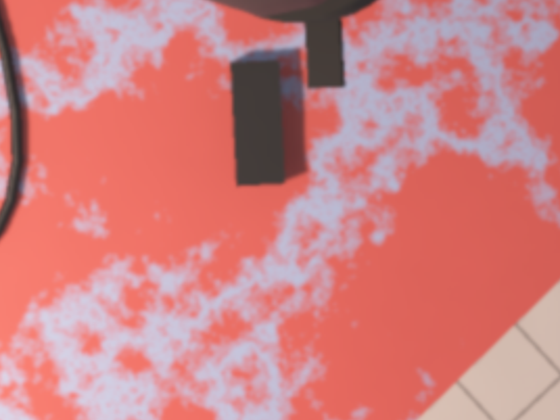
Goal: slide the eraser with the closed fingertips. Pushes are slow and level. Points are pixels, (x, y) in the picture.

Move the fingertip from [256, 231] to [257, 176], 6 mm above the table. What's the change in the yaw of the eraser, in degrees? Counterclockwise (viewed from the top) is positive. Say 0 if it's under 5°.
0
